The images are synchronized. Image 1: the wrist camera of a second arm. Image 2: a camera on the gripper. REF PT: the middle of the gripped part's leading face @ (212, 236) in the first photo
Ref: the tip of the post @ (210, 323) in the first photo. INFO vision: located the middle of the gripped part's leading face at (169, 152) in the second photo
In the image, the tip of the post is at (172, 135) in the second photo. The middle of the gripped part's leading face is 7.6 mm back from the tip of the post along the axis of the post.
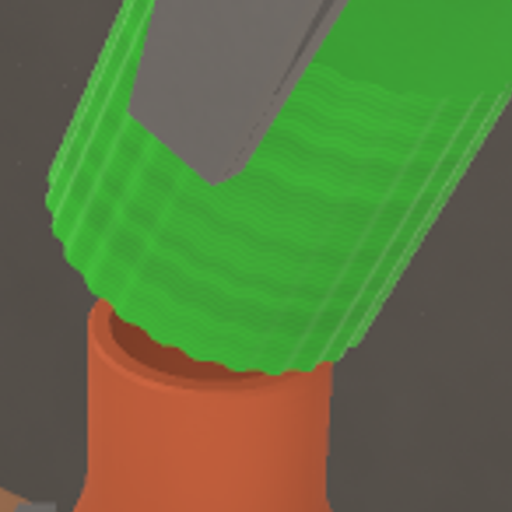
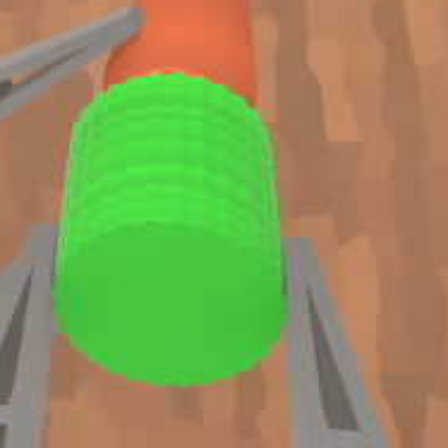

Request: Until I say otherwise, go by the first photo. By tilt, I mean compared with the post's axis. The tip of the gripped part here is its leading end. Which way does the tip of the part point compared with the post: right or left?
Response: Left
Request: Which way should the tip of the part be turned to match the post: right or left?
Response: Right
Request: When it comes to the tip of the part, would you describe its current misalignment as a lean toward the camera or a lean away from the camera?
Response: Away
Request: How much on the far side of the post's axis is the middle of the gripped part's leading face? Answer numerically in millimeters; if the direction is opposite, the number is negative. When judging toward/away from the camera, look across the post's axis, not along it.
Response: +0.1
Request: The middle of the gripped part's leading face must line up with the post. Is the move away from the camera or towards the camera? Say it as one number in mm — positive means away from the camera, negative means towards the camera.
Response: -0.1
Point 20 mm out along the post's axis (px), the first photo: (216, 89)
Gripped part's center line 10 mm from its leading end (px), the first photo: (262, 141)
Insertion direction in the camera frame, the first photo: [0.00, 0.94, 0.35]
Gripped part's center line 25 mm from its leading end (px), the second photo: (167, 299)
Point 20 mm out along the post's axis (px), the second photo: (164, 185)
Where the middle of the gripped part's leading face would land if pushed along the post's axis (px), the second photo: (172, 135)
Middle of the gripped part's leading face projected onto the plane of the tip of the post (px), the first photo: (209, 322)
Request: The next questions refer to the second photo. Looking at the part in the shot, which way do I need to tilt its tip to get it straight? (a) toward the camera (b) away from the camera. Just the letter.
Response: b
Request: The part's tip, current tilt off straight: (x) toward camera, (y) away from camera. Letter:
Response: x
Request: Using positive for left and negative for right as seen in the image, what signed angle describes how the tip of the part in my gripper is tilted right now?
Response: 5.3°
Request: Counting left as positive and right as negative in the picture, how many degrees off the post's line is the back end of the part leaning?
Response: -5.3°
